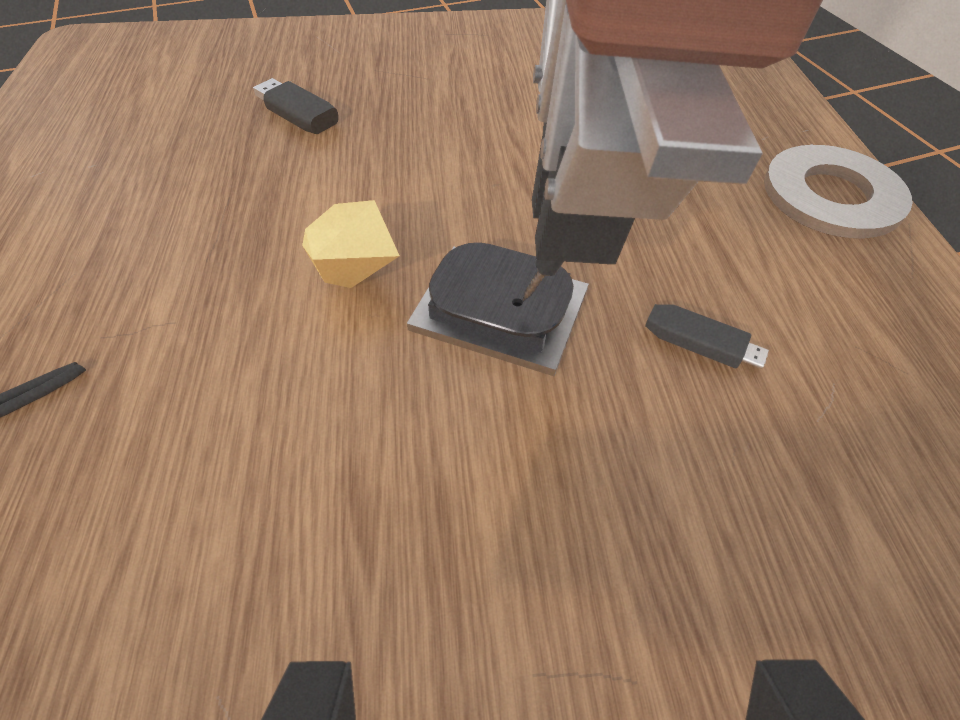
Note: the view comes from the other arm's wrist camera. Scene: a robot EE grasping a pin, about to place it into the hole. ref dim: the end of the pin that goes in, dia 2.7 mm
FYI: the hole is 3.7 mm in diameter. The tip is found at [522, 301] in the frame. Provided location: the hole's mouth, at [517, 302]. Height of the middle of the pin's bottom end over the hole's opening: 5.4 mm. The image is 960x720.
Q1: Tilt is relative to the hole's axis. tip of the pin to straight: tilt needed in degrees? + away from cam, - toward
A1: +9°

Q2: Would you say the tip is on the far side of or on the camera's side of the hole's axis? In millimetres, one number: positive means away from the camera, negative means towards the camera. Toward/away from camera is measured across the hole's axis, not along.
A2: -4

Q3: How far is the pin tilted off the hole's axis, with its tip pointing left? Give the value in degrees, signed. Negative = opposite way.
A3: 23

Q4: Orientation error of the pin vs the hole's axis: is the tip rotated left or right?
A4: Left

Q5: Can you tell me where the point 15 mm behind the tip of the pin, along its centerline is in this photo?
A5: [545, 267]

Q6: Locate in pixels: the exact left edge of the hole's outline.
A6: [511, 301]

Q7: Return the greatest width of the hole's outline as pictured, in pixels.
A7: 11 px

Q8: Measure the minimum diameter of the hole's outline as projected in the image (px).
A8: 8 px

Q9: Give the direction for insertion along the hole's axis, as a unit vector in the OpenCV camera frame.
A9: [-0.01, 0.60, 0.80]

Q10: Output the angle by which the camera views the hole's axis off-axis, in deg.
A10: 43°

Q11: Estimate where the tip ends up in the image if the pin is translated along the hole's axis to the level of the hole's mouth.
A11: [521, 312]
